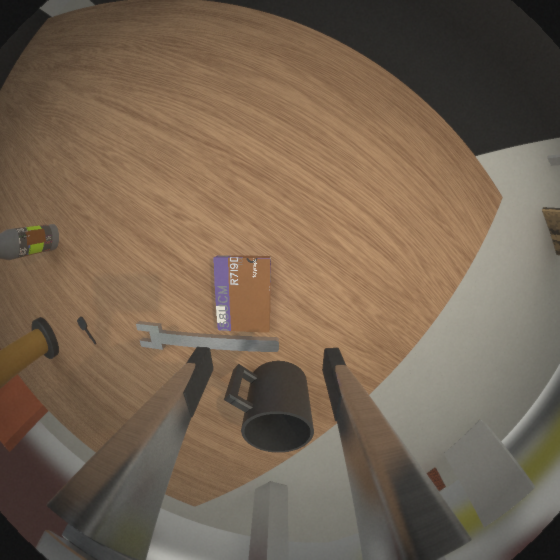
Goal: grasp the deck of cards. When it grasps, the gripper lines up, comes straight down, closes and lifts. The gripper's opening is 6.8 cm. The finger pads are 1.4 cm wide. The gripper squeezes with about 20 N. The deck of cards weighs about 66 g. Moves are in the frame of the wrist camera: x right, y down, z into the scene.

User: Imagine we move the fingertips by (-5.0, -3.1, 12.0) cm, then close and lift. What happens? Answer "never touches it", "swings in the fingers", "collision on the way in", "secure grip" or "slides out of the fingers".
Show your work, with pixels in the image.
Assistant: Open fingertips: (200, 295) and (258, 295)
Their height above the table: 0.5 cm
Way in: a finger hits the deck of cards at (258, 306).
Answer: collision on the way in

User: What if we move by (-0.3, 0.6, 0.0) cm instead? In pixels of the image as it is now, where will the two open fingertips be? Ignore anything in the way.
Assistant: (209, 367) and (318, 369)

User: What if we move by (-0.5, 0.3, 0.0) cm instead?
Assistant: (204, 362) and (314, 364)

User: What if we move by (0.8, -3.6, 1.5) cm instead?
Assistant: (227, 300) and (331, 299)

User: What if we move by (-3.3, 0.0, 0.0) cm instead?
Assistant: (165, 354) and (268, 360)

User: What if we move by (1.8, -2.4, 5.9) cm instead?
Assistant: (251, 309) and (331, 308)

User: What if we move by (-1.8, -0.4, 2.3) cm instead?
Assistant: (197, 341) and (291, 343)

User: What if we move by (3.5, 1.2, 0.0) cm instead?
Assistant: (269, 379) and (374, 373)

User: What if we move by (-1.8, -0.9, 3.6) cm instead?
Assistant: (203, 330) and (291, 332)
